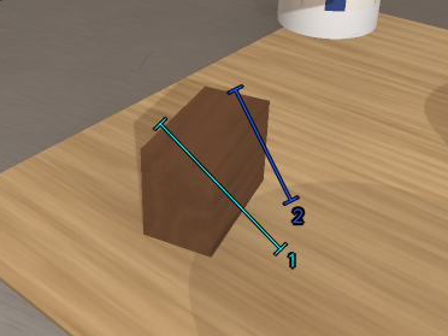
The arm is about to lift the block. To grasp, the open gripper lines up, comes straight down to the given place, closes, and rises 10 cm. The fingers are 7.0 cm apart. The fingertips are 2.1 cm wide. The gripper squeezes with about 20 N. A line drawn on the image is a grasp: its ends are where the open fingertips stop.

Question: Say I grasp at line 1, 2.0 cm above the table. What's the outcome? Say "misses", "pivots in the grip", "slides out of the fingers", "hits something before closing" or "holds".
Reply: holds
